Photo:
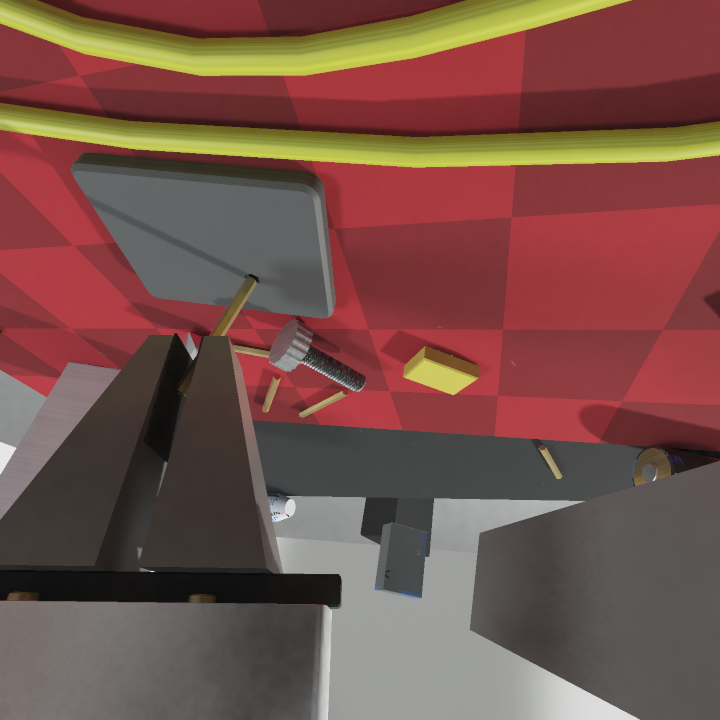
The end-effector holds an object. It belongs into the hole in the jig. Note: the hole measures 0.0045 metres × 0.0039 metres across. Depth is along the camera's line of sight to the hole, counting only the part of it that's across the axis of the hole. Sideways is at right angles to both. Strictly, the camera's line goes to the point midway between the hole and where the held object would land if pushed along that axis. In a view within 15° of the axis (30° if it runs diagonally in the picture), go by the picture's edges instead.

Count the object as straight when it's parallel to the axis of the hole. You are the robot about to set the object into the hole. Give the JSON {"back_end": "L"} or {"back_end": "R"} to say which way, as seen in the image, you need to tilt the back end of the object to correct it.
{"back_end": "R"}
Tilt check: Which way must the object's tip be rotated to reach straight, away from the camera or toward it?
The tip must be rotated 6° away from the camera.
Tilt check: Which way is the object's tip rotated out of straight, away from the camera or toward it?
The tip is rotated 6° toward the camera.
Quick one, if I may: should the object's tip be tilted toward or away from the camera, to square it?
Away
